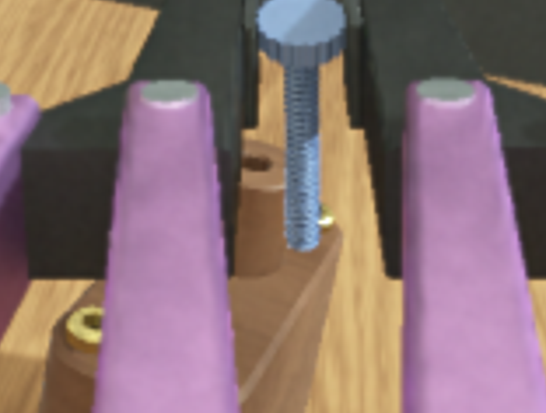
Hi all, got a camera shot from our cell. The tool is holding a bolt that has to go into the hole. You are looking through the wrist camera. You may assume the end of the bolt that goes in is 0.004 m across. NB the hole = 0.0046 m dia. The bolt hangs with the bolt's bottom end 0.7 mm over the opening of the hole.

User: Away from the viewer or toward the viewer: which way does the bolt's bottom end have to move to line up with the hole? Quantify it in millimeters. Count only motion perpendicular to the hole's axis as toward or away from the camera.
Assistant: away, 18.4 mm
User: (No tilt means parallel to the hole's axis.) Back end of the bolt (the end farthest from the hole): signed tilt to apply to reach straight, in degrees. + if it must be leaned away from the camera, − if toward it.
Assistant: 17.0°
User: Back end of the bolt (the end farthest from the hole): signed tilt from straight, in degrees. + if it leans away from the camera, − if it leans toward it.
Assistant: -17.0°
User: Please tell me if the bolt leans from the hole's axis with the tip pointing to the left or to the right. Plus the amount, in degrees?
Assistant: right, 9.3°
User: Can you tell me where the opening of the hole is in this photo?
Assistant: [252, 161]
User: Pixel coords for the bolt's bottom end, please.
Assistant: [302, 239]
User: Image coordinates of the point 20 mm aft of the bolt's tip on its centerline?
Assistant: [302, 107]
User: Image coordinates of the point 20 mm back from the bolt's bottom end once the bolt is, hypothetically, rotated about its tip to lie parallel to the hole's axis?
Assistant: [335, 83]
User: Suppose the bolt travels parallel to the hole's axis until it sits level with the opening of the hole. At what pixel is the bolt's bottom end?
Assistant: [301, 245]
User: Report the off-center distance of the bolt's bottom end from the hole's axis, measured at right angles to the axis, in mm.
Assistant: 20.0 mm
